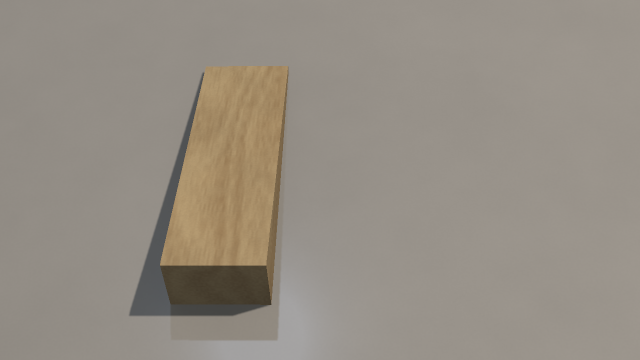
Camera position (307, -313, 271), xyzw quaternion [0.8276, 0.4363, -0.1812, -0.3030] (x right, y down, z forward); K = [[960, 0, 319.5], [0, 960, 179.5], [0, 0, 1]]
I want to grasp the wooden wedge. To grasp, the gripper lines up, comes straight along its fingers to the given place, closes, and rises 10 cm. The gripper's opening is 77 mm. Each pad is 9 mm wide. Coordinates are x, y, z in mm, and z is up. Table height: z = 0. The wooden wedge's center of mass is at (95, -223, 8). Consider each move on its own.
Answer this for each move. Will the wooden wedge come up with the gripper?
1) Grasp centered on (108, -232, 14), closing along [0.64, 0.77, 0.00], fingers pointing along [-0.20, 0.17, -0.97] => Yes
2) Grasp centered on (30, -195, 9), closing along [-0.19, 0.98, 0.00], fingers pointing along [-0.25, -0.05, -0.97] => No
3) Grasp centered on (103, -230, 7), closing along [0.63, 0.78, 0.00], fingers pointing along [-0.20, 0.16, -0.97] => Yes
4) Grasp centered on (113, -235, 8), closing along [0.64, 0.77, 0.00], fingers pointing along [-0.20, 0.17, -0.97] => Yes
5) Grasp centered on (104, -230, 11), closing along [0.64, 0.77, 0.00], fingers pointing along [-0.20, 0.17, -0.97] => Yes
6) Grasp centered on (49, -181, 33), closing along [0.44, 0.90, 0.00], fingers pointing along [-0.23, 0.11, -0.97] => No
